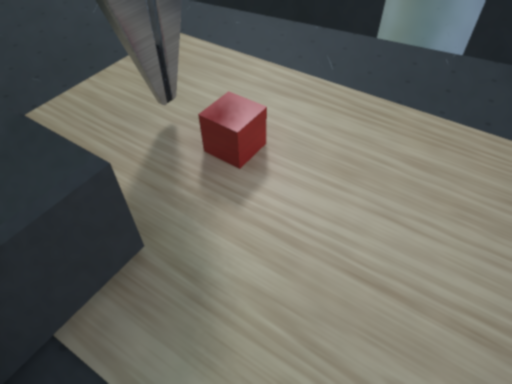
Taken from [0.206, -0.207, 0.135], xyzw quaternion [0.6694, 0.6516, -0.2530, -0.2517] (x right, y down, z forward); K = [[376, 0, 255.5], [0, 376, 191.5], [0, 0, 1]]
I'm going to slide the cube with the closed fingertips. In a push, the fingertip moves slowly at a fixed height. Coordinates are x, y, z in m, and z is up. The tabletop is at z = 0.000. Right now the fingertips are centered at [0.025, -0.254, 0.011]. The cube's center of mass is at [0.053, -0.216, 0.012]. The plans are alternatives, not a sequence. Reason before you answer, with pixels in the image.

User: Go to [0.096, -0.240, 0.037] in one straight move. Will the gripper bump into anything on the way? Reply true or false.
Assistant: Path of the gripper's tip: [167, 101] to [167, 151]
Height above the table: 0.011 m to 0.037 m
Nothing is in the way.
Answer: false

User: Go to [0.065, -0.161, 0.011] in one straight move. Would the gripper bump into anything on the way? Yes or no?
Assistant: Path of the gripper's tip: [167, 101] to [344, 144]
Height above the table: 0.011 m to 0.011 m
After 0.034 m, a finger hits the cube at [222, 96].
Answer: Yes
